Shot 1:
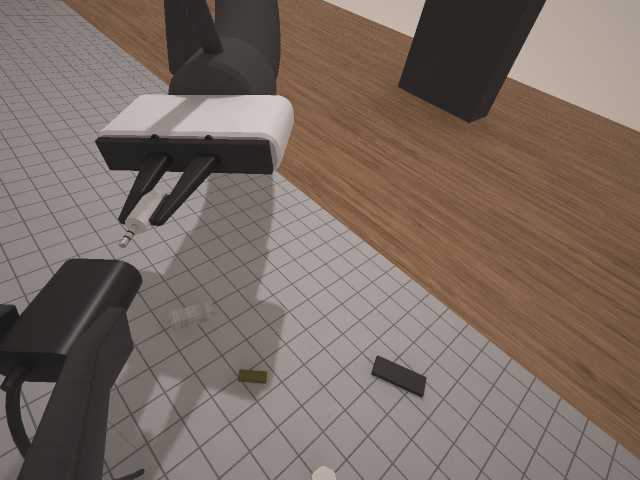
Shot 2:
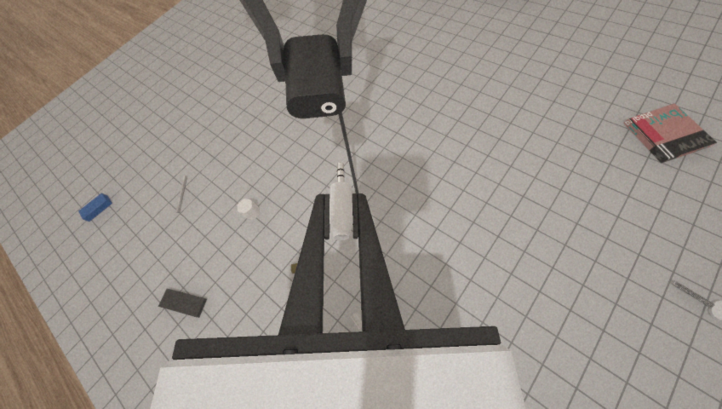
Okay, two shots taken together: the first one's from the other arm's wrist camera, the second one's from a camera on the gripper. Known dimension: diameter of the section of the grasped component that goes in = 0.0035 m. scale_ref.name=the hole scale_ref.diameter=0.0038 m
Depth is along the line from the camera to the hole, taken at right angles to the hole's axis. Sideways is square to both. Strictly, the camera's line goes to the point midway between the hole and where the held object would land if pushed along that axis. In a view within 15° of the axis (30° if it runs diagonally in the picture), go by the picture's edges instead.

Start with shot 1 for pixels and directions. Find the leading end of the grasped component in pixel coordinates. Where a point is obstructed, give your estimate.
(121, 246)

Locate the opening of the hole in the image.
(89, 277)

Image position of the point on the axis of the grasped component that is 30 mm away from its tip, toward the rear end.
(149, 205)

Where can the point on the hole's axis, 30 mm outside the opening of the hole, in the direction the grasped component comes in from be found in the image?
(123, 230)

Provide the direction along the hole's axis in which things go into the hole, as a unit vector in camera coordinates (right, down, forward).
[-0.01, 0.63, -0.78]

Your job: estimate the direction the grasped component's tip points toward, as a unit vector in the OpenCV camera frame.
[-0.10, 0.70, -0.71]

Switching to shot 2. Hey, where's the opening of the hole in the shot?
(328, 107)

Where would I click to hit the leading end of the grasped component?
(340, 163)

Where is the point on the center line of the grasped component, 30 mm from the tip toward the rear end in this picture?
(341, 218)

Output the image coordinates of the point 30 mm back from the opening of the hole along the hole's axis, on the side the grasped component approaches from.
(334, 159)

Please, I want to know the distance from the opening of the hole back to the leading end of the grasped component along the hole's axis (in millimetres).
28 mm

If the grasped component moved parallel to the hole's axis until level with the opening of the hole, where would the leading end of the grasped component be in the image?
(335, 117)

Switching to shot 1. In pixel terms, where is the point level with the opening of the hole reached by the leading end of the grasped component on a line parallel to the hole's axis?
(90, 290)

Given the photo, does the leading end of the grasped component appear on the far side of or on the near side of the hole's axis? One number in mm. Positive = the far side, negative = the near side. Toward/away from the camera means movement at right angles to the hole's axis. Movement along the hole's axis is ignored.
8

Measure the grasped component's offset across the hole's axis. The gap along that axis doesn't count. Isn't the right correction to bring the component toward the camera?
Yes

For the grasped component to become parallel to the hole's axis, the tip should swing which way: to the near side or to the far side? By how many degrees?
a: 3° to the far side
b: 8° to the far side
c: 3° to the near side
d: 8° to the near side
d

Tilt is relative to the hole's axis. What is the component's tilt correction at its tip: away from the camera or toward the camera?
The tip needs 8° toward the camera.
